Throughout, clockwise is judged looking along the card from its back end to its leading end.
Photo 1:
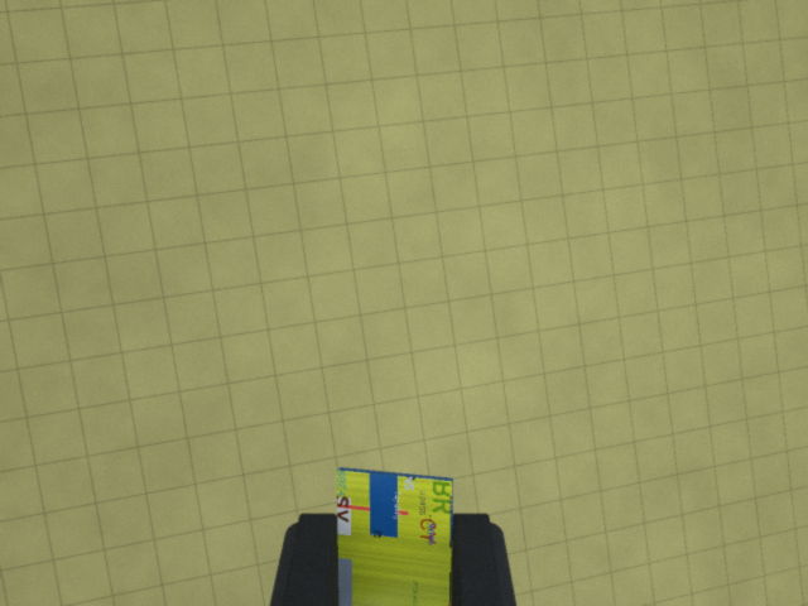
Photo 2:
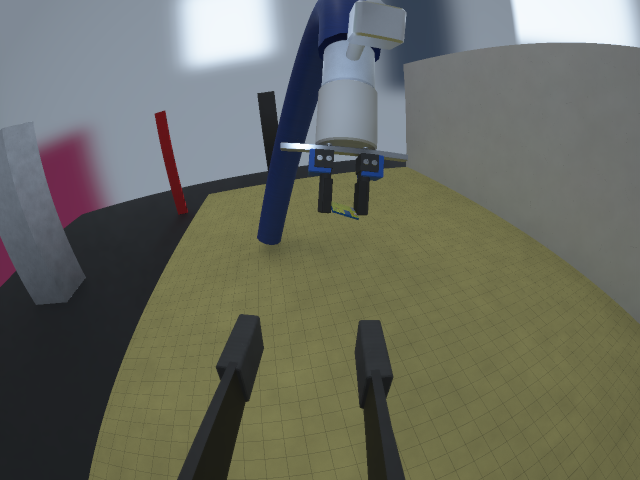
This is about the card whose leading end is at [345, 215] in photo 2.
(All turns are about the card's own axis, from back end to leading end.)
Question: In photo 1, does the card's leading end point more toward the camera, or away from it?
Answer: Toward
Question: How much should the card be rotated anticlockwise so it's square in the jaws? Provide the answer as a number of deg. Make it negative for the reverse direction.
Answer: -13.5
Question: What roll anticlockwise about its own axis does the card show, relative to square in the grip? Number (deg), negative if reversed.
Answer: 13.5
